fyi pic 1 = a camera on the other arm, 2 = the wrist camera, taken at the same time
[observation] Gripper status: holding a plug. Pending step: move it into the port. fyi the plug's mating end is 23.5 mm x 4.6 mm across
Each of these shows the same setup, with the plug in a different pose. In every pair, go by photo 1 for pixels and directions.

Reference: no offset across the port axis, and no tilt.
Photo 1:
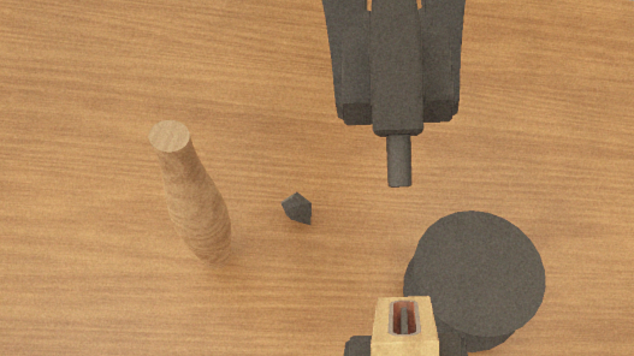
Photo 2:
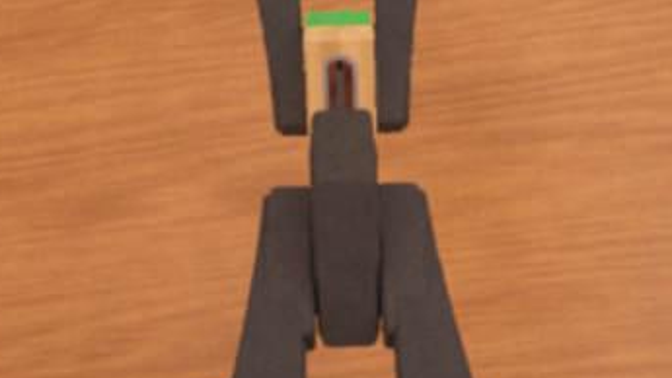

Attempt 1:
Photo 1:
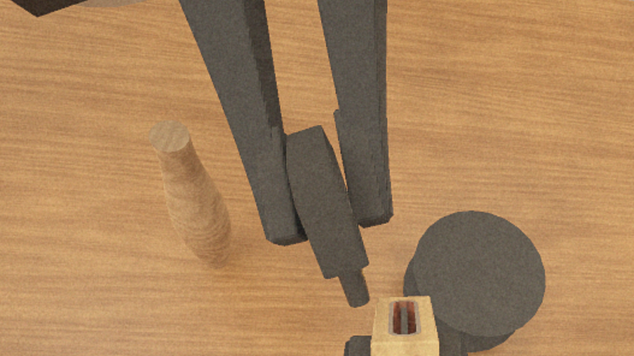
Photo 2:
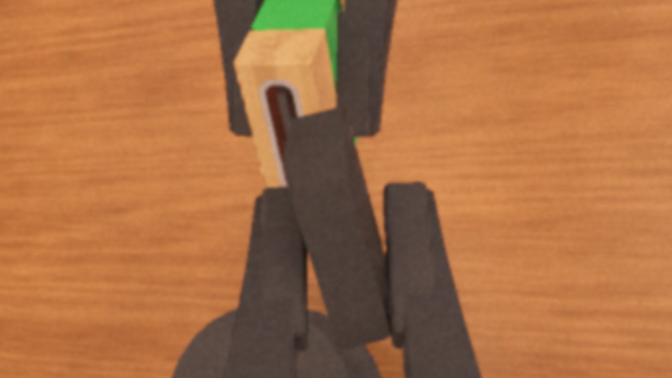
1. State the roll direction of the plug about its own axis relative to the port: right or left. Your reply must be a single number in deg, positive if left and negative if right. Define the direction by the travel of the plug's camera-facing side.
-8.1

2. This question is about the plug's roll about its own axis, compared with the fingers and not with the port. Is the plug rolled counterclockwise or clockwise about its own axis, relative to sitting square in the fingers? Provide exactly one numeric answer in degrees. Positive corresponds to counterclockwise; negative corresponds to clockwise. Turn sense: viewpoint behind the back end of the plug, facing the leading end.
12.6

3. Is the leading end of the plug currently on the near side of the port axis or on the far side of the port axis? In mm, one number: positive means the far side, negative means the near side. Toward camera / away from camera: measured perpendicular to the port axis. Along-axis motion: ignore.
1

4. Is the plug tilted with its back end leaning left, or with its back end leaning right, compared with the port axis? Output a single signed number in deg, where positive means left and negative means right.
13.6

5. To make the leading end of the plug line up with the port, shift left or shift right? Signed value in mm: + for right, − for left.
11

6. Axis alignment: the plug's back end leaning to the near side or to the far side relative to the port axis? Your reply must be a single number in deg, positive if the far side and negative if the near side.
-16.5

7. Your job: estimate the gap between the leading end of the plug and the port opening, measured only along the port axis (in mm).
9 mm

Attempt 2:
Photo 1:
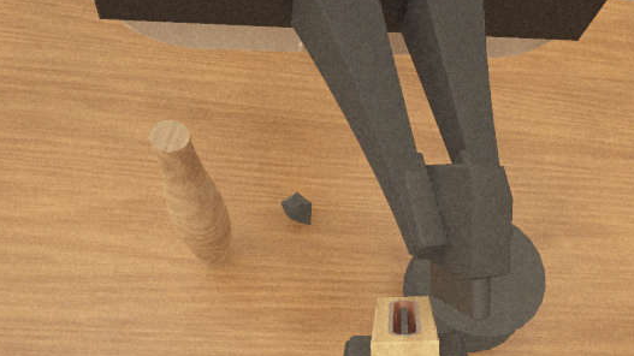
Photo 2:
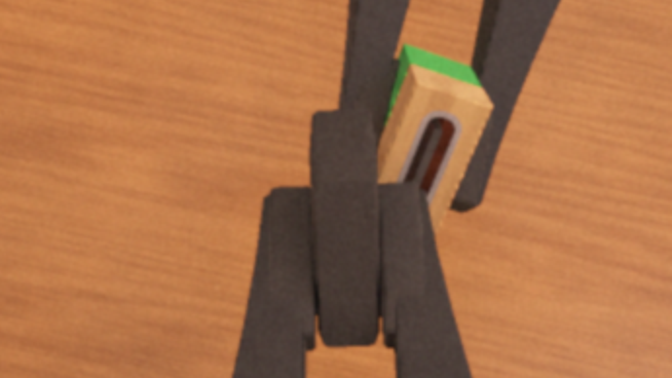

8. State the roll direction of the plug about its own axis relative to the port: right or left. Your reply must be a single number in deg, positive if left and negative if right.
-21.4

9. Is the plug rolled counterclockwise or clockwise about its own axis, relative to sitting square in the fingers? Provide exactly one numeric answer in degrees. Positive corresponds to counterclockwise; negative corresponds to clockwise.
0.0

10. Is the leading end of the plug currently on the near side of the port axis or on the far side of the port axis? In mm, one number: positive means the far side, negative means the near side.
3

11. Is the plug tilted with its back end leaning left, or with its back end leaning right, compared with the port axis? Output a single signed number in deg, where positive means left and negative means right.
0.0

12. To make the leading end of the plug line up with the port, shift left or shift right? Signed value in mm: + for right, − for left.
-12

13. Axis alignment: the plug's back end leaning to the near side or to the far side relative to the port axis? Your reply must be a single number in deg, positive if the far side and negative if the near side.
0.0

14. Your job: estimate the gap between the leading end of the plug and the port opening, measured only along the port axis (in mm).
2 mm

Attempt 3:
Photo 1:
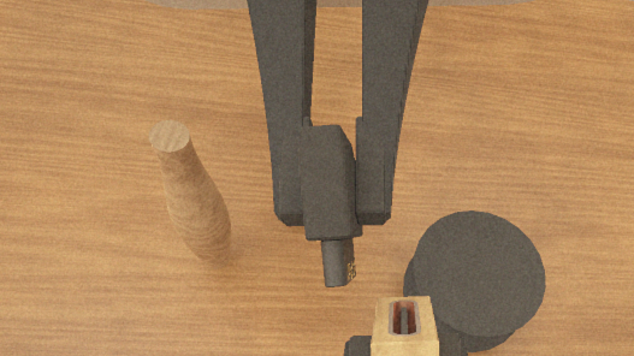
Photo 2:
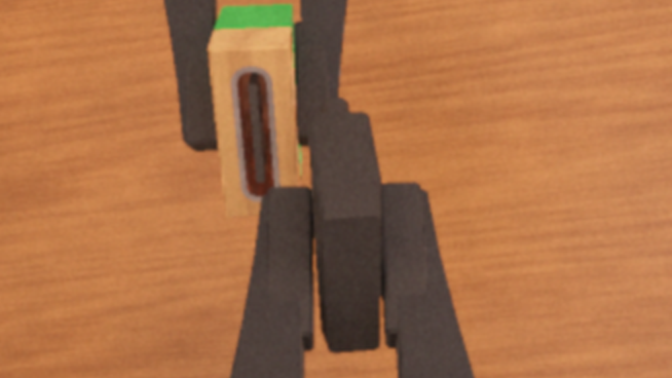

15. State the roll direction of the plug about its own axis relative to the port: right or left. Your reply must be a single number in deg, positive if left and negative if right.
0.0

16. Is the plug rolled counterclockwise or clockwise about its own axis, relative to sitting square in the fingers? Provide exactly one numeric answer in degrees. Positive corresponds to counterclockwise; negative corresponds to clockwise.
-0.4

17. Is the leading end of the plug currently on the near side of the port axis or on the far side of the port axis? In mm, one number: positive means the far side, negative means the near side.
1

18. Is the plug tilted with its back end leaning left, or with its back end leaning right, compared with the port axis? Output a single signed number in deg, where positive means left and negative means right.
1.7

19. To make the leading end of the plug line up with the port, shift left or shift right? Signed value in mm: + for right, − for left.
14

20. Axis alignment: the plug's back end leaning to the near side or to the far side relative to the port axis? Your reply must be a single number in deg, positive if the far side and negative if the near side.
8.8

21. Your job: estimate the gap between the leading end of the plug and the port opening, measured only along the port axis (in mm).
9 mm

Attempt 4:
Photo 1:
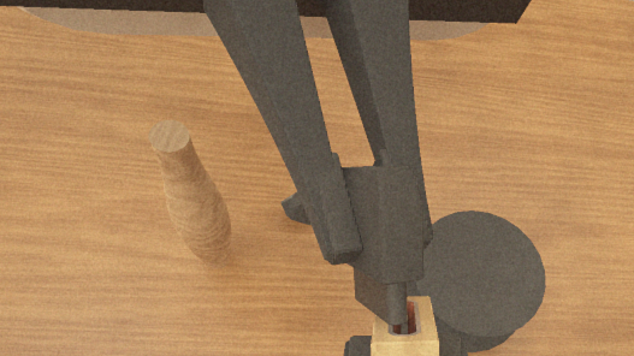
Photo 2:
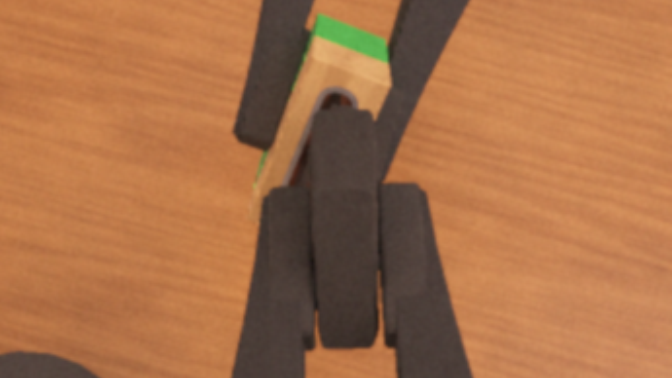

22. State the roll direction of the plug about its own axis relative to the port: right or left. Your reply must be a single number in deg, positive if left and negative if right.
-23.6

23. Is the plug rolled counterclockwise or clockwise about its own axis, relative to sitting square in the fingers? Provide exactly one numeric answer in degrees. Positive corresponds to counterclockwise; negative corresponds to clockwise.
0.0

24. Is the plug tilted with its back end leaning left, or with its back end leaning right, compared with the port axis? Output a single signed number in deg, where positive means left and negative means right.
0.0

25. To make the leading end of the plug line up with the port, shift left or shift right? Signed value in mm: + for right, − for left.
5

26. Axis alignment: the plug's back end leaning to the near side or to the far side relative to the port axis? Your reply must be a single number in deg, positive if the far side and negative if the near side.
0.0

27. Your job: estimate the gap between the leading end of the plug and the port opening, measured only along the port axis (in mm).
2 mm

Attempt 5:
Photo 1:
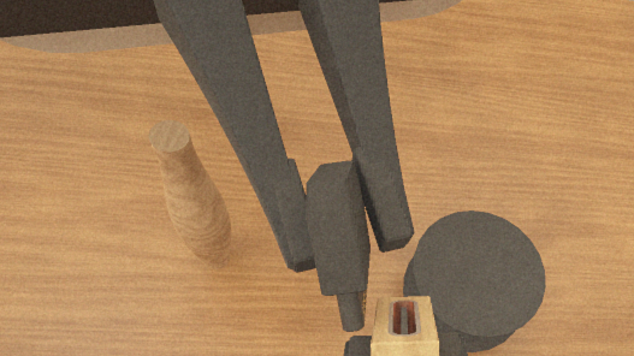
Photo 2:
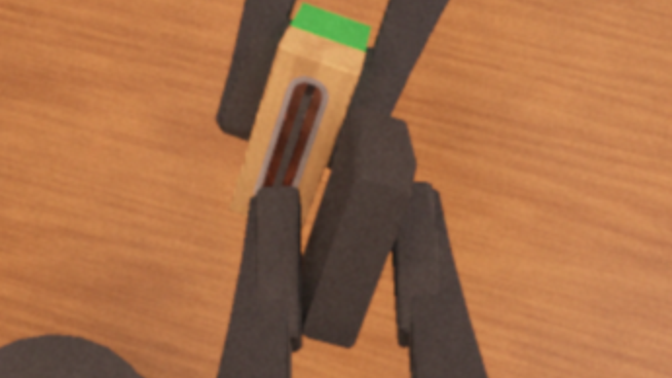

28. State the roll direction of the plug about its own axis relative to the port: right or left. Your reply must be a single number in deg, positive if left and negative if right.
-1.0

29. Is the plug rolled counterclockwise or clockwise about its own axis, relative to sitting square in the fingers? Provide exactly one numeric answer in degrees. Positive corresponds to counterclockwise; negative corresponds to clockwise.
-19.4

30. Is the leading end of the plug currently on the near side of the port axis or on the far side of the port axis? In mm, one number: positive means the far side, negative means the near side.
1

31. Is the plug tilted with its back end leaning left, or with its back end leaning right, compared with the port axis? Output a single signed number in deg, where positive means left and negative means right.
5.4

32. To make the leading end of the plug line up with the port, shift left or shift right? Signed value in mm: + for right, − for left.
11

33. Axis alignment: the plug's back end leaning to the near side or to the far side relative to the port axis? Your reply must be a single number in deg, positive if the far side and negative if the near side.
-6.3

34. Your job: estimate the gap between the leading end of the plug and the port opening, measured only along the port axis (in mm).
2 mm
